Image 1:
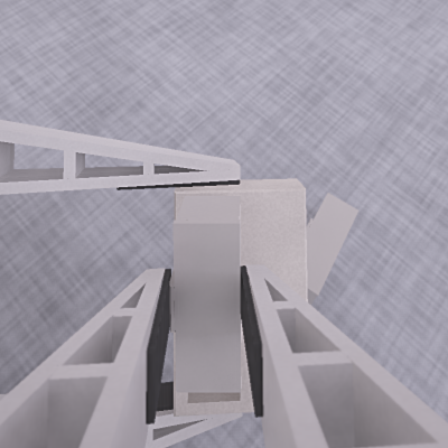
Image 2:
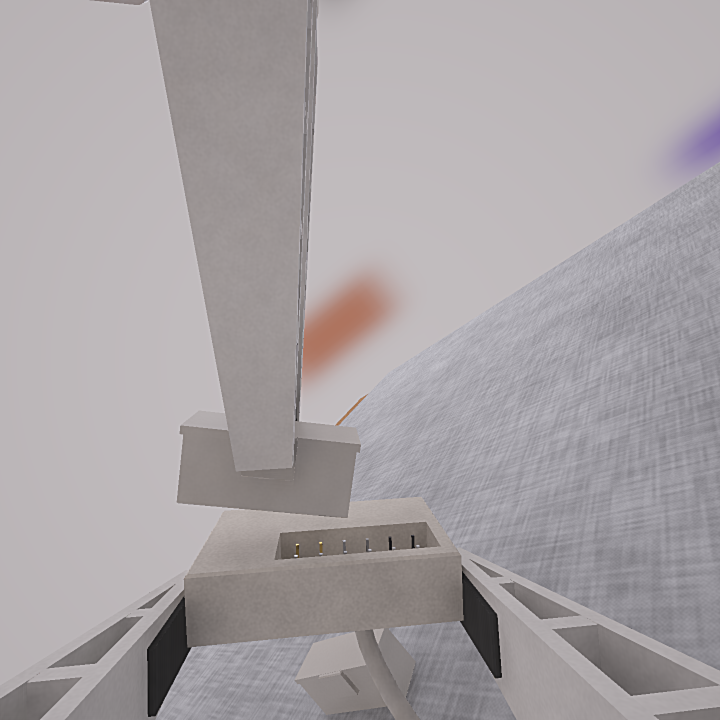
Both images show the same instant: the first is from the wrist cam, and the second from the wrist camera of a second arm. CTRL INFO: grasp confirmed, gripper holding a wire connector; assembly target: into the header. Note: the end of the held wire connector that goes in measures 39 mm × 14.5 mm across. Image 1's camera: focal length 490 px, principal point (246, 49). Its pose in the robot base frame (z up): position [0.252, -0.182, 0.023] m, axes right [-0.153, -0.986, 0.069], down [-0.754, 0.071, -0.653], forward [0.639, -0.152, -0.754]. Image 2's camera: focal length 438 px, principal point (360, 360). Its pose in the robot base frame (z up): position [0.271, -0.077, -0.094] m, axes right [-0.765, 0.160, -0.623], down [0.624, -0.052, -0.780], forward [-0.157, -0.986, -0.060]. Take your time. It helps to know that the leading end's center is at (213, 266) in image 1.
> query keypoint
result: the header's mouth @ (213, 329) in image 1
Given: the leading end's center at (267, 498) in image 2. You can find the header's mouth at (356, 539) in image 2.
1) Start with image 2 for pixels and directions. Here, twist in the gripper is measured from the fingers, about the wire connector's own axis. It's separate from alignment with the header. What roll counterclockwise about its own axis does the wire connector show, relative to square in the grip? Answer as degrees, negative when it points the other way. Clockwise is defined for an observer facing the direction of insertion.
0.5
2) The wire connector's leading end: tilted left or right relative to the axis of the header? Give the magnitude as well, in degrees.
Left, 9.4°
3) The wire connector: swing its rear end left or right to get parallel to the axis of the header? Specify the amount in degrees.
Left, 9.4°
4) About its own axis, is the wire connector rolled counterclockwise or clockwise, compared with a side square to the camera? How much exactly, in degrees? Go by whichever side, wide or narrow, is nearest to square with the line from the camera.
Clockwise, 4.1°
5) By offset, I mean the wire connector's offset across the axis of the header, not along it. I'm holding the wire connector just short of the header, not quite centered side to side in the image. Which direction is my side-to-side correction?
Rightward.
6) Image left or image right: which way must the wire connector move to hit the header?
Image right
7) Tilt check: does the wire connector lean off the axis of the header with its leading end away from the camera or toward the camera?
Away
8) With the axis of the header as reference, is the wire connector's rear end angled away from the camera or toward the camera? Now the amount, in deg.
Toward, 4.7°
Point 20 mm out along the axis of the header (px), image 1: (213, 369)
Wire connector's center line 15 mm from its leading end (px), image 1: (208, 301)
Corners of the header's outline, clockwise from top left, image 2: (280, 532), (426, 521), (440, 546), (274, 560)
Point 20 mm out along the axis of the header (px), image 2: (353, 460)
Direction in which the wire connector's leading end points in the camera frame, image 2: [-0.13, 0.99, 0.09]
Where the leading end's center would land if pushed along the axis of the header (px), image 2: (269, 546)
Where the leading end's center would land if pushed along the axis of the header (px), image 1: (213, 251)
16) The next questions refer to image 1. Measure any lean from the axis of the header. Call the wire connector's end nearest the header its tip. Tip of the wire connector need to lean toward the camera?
No
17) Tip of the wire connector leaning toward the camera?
Yes
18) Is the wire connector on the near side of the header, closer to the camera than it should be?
Yes
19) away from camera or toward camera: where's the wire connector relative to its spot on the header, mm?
toward camera, 22 mm
